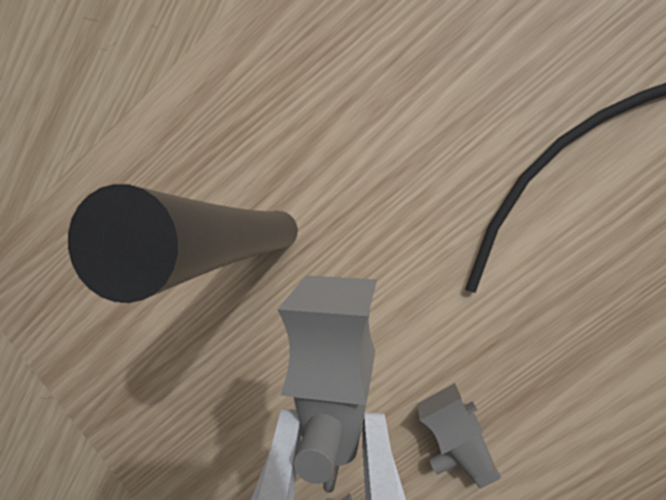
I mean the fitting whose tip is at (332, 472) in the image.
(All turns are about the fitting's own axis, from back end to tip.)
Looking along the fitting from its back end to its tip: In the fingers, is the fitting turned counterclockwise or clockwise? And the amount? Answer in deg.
Clockwise, 9°
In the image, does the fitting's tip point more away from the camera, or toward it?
Away
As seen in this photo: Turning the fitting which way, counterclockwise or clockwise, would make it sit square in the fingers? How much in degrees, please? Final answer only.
Counterclockwise, 9°
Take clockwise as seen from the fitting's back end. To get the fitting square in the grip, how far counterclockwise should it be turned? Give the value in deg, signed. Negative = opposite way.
9
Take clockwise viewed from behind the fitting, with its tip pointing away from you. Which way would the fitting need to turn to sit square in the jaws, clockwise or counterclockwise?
Counterclockwise
